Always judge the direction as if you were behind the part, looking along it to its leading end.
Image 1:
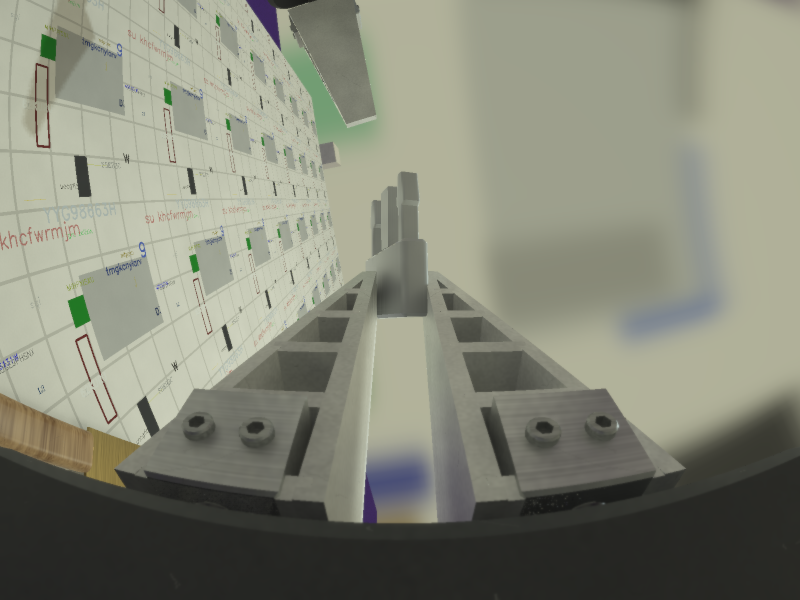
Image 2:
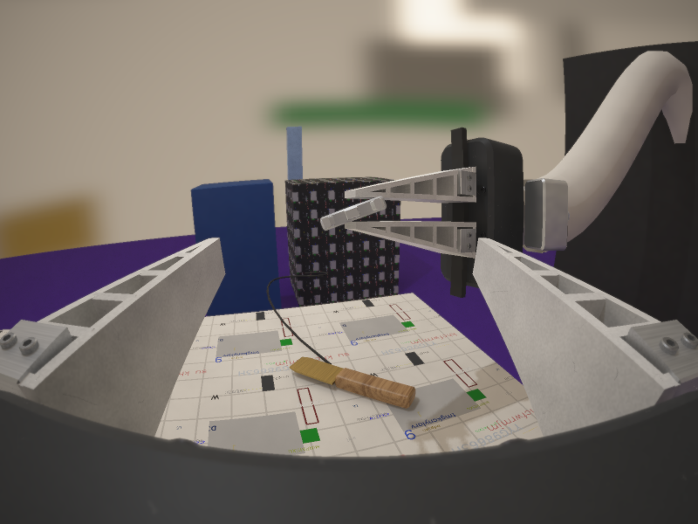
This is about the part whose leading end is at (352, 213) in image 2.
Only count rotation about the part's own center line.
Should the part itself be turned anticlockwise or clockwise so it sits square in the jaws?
anticlockwise
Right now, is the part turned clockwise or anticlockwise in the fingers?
clockwise
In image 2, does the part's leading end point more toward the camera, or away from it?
toward
